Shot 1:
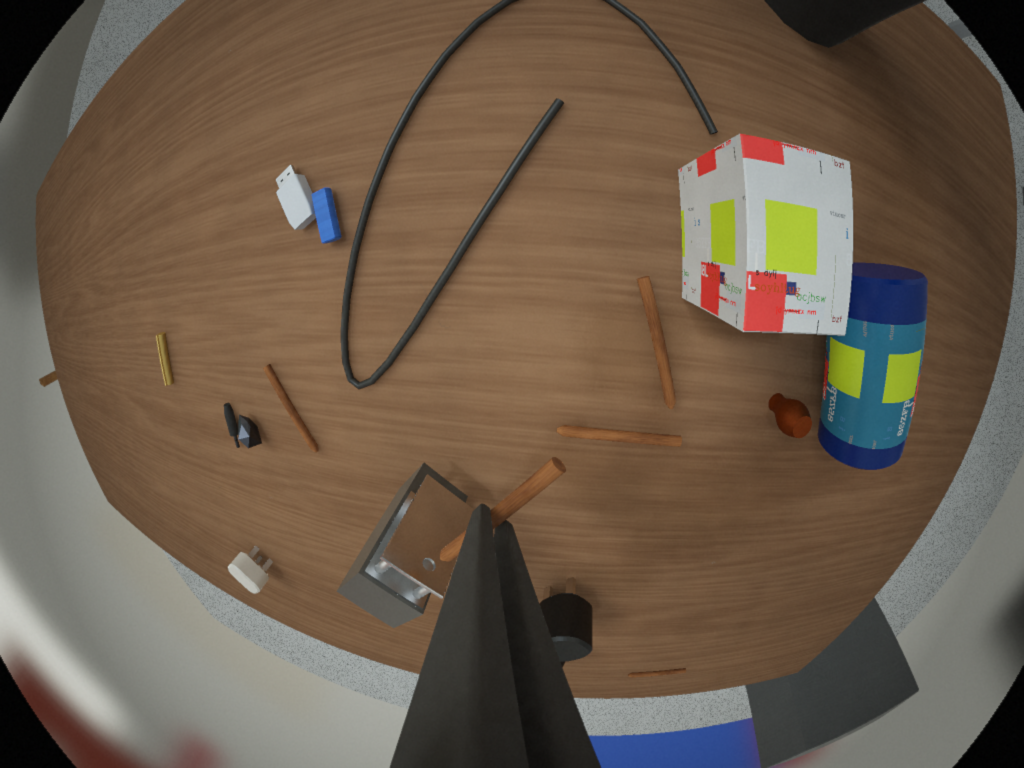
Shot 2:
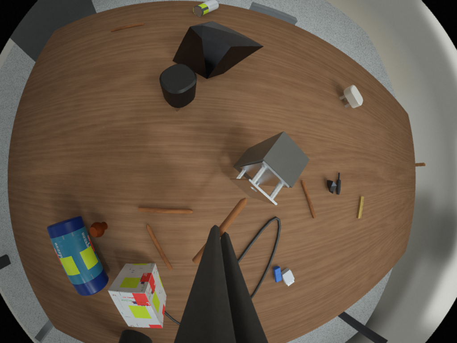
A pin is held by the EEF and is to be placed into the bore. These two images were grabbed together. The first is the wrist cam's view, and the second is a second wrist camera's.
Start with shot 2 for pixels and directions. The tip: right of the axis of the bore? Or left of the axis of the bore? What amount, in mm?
Left, 0.5 mm
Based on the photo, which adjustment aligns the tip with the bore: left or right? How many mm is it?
Right, 0.5 mm
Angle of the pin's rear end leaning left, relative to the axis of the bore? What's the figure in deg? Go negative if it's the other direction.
-1
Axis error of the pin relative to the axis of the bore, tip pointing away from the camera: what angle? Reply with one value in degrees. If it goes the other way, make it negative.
-1
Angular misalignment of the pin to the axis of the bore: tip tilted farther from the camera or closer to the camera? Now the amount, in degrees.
Closer, 1°
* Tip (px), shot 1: (442, 558)
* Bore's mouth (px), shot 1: (429, 564)
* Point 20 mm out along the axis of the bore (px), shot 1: (453, 547)
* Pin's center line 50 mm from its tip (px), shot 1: (516, 500)
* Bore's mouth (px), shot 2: (253, 189)
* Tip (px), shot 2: (246, 198)
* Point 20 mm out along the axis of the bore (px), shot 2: (239, 207)
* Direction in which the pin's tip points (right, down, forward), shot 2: [0.61, -0.78, 0.15]
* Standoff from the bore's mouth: 10.5 mm
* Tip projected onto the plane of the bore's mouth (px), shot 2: (253, 188)
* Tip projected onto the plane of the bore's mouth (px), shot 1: (429, 566)
